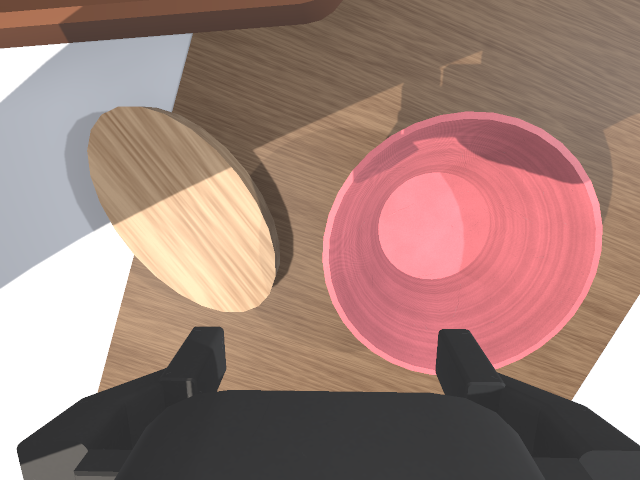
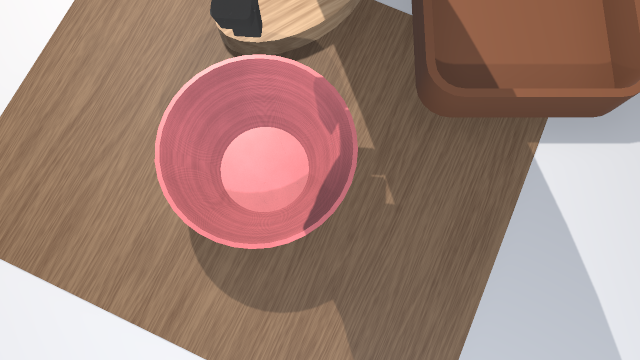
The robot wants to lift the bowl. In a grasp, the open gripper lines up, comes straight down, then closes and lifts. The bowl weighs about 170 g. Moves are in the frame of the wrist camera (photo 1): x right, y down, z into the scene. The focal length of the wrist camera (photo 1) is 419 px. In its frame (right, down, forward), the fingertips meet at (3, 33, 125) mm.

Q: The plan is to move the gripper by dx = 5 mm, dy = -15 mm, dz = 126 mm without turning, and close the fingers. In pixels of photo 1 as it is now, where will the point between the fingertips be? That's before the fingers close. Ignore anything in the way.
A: (333, 269)

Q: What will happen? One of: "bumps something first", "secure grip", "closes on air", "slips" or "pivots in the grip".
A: pivots in the grip

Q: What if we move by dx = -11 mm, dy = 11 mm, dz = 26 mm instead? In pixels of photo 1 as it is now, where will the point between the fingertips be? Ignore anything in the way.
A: (297, 363)

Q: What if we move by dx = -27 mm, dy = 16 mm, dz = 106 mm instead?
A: (276, 329)

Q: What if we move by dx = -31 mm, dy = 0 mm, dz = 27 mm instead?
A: (242, 330)

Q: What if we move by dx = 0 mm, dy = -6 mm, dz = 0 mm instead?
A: (330, 329)

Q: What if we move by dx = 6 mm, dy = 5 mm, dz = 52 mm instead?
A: (342, 331)

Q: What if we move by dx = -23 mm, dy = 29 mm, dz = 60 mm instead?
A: (276, 379)

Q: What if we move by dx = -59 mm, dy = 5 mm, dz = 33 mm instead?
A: (172, 340)

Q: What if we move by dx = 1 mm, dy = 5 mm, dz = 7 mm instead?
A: (332, 358)
